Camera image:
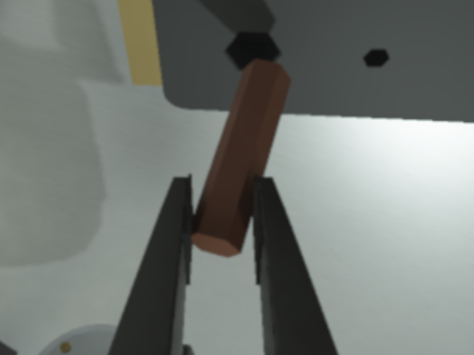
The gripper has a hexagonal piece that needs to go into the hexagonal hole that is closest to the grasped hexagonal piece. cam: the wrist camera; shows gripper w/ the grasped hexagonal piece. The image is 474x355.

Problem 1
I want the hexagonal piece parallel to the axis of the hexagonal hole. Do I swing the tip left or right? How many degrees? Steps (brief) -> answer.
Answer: Tip at (267, 74)
30 mm back along its center line: (231, 189)
If it were straight, that would be at (263, 180)
The difference has a component of 31.8 px left
At about 5.02 px/mm, that's 31.8 / 5.02 = 6.3 mm
Its rear end leans asin(6.3 / 30) = 12° that way, so its tip points right
Answer: left, 12°

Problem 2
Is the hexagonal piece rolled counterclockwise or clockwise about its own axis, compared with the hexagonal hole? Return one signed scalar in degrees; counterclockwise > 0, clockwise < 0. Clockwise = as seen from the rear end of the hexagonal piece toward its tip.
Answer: 0

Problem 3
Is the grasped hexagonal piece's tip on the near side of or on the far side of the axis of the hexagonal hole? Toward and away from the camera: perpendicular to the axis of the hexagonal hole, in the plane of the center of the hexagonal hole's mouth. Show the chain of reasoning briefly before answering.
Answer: Tip at (267, 74), hexagonal hole at (252, 52)
Gap along the axis ≈ 8.8 mm
Pushed straight in, it lands at (268, 49)
Its miss has a component of 3.7 px to the near side
Scale that way ≈ 3.27 px/mm
Offset = 3.7 / 3.27 = 1.1 mm
Answer: near side

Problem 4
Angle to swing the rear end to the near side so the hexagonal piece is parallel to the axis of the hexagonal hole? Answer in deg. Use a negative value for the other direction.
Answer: 10

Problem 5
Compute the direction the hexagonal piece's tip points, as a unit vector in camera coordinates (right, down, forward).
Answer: [0.28, -0.85, 0.45]

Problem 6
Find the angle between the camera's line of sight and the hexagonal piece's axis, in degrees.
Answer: 54°

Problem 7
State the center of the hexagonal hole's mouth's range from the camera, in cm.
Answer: 13.6 cm
